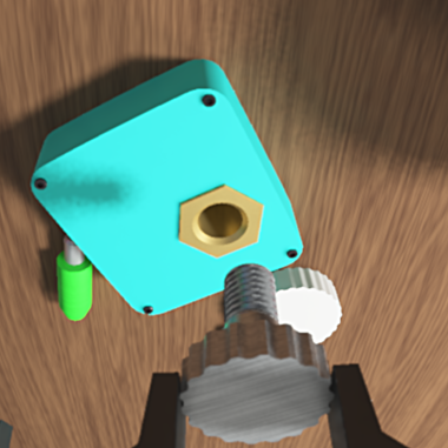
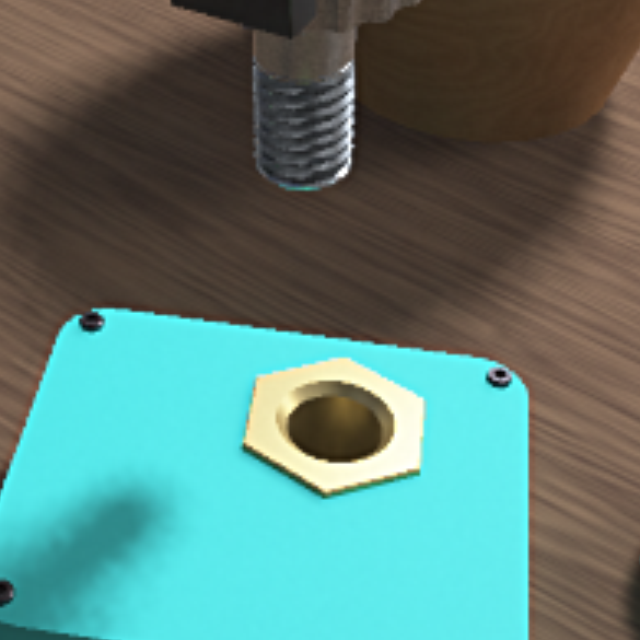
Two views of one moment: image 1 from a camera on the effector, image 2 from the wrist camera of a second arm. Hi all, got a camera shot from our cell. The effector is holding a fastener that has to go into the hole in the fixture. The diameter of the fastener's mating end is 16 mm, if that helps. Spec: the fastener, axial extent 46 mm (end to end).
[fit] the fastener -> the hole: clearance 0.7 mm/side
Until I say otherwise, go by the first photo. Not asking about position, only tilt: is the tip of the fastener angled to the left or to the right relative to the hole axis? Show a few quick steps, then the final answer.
Tip at [248, 280]
30 mm back along its center line: [254, 356]
If it were straight, that would be at [261, 360]
The difference has a component of 6.9 px to the left
At about 3.76 px/mm, that's 6.9 / 3.76 = 1.8 mm
Its tail end leans asin(1.8 / 30) = 3° that way, so its tip points to the right
Answer: right
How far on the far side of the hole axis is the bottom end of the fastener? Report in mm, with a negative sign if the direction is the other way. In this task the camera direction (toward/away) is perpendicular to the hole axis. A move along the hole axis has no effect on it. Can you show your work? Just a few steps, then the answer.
The first photo: tip at [248, 280], hole at [220, 224]
The second photo: tip at [303, 163], hole at [335, 420]
Let g be the gap along the axis, d the offset away from the first photo's camera, and s the offset to the right in the first photo
s ≈ 6.8 mm
In the first photo it looks 18.1 mm out along the axis: 0.64 g + 0.77 d - 0.02 s = 18.1
In the second photo it looks 40.7 mm out along the axis: 0.73 g - 0.22 d + 0.65 s = 40.7
Solving: g = 45.5 mm, d = -14.1 mm
Answer: -14.1
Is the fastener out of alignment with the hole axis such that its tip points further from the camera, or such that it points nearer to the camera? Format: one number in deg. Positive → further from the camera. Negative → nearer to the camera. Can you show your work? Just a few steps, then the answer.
Tip at [248, 280]
30 mm back along its center line: [254, 356]
If it were straight, that would be at [261, 360]
The difference has a component of 4.0 px nearer to the camera
At about 2.2 px/mm, that's 4.0 / 2.2 = 1.8 mm
Its tail end leans asin(1.8 / 30) = 3° that way, so its tip points further from the camera
Answer: 3
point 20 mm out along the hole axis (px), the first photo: [224, 260]
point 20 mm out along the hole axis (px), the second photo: [348, 335]
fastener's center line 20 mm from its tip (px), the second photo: [303, 55]
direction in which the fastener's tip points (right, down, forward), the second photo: [0.04, 0.70, 0.71]
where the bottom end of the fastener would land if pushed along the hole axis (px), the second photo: [281, 372]
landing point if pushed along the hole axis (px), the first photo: [234, 192]
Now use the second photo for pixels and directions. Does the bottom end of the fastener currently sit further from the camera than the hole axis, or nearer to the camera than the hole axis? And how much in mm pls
further, 11.2 mm
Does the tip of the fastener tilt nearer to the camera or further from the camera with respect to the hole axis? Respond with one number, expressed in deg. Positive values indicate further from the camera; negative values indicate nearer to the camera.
2
